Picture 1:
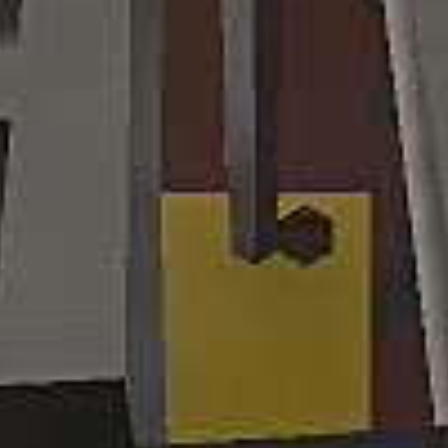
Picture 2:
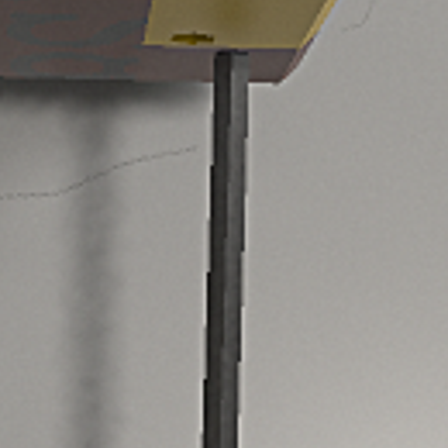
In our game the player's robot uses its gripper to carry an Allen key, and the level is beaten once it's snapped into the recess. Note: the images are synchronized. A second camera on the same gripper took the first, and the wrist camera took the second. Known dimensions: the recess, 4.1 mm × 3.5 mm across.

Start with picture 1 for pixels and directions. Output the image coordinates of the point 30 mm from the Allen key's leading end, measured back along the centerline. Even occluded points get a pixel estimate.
(252, 63)
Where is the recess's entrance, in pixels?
(305, 235)
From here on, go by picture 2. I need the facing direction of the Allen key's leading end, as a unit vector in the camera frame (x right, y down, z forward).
[0.03, -0.99, 0.16]
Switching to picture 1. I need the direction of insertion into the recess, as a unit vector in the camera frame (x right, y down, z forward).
[0.07, 0.41, 0.91]
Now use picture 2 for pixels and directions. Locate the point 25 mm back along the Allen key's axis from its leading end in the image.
(222, 359)
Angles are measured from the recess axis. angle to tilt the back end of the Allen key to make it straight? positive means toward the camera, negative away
+5°
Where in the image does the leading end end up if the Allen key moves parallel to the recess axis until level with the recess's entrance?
(232, 38)
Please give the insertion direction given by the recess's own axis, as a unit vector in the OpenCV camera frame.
[0.01, -0.97, 0.25]
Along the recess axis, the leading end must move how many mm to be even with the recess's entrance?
1.2 mm
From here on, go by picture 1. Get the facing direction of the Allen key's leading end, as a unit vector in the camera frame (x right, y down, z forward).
[0.05, 0.49, 0.87]
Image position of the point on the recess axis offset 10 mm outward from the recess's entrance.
(305, 199)
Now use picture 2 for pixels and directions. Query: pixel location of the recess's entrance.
(192, 38)
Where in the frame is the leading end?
(232, 52)
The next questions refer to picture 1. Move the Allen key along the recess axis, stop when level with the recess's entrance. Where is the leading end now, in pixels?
(254, 244)
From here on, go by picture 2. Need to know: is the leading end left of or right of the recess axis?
Right
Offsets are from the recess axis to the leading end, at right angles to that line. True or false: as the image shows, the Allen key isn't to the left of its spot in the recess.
True
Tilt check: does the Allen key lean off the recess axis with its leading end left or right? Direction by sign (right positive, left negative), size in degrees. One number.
1
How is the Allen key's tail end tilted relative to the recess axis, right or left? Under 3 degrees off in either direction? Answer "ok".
ok
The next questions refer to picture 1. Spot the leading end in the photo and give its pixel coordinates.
(253, 240)
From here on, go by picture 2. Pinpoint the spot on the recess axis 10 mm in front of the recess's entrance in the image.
(191, 159)
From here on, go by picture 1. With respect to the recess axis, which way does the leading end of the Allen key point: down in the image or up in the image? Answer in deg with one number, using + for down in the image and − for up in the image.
5
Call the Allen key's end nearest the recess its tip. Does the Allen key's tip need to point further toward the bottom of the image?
No
